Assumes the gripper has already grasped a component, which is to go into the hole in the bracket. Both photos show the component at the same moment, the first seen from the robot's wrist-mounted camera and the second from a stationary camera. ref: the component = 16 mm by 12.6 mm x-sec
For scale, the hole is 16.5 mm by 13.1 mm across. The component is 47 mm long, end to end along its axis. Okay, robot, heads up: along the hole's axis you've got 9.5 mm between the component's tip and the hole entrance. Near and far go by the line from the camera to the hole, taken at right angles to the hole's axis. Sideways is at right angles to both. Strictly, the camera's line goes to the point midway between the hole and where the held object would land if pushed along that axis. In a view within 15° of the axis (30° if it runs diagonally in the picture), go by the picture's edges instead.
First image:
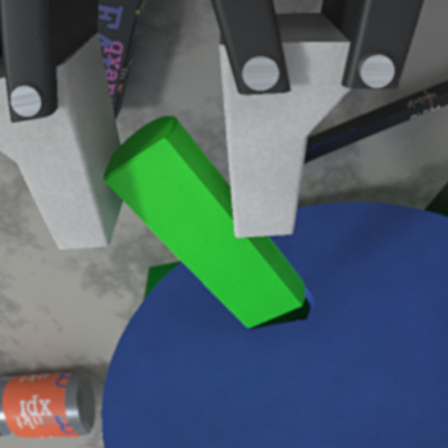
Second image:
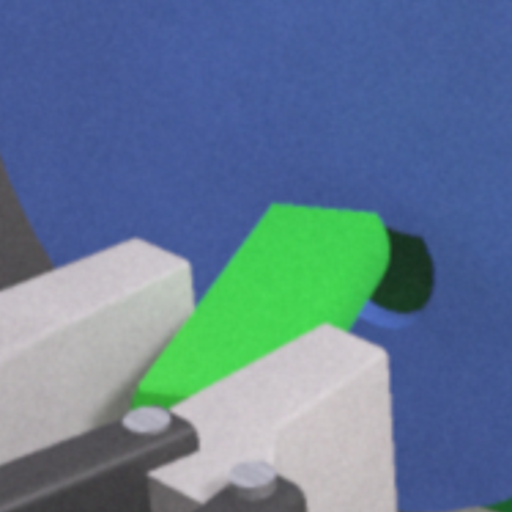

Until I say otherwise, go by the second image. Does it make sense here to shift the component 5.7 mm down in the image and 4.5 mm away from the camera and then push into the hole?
No. Swing the component's back end 12° up in the image and 15° away from the camera, pivoting on its leading end. Then make that move, and guide it straight in.

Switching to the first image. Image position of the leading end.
(273, 302)

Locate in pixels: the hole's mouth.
(277, 306)

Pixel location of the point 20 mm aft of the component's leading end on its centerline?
(224, 245)

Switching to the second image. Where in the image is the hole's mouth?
(376, 262)

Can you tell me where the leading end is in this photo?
(327, 240)

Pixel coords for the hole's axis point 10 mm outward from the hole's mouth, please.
(329, 295)

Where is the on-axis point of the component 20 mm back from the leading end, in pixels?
(276, 316)

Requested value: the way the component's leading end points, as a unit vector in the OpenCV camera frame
[0.23, -0.47, 0.85]

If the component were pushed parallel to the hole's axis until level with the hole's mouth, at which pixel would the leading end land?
(371, 210)

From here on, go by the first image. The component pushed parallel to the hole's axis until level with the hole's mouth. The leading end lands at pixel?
(280, 329)

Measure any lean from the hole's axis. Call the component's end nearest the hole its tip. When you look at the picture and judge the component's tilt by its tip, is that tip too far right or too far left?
The tip is too far right.

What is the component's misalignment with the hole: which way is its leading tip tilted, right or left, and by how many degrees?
Right, 19 degrees
